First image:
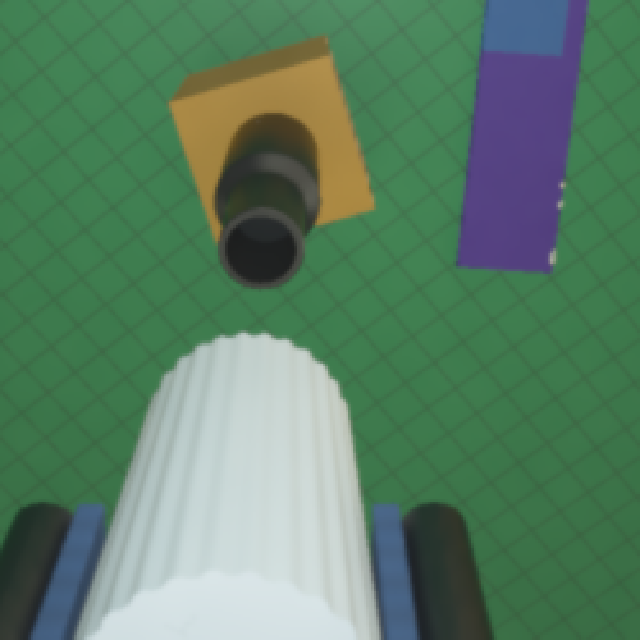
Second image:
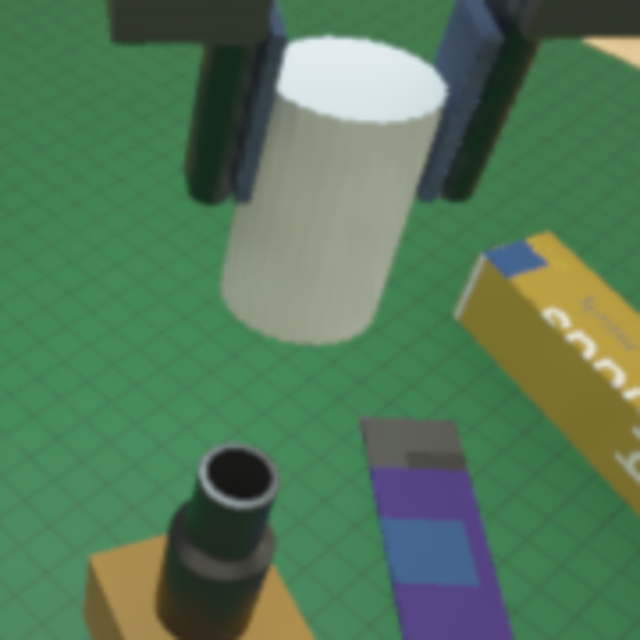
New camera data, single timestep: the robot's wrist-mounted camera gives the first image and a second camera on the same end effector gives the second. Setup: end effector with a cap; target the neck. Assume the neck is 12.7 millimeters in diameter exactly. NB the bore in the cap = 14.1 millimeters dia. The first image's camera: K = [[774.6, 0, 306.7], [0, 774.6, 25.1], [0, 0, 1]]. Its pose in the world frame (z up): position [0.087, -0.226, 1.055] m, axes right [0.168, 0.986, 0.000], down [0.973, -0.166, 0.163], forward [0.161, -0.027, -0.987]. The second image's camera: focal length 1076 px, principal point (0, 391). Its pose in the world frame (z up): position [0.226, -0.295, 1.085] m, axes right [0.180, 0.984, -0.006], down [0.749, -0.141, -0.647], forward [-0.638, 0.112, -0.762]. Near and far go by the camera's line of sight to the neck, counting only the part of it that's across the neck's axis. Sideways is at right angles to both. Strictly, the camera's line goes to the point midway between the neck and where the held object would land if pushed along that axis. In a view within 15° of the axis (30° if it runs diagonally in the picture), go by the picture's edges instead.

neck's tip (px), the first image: (260, 250)
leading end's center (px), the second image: (296, 295)
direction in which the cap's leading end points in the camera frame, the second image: [-0.02, 0.73, 0.68]
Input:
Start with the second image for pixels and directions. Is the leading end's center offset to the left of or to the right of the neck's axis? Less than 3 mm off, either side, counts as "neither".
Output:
neither
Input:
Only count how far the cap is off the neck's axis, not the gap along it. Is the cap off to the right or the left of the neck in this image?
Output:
The right
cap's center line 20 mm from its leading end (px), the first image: (234, 597)
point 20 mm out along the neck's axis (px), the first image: (251, 325)
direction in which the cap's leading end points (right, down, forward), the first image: [-0.03, -0.05, 1.00]
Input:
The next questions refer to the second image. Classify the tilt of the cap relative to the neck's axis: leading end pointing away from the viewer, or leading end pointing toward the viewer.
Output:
toward
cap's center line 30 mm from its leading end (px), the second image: (354, 77)
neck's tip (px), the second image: (239, 474)
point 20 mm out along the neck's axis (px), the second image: (262, 391)
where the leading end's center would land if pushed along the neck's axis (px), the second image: (245, 474)
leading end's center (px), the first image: (248, 432)
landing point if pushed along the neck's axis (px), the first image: (268, 250)
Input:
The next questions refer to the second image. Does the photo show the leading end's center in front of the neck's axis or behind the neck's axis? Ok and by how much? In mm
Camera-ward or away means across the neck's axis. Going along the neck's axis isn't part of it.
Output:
behind, 0.4 mm
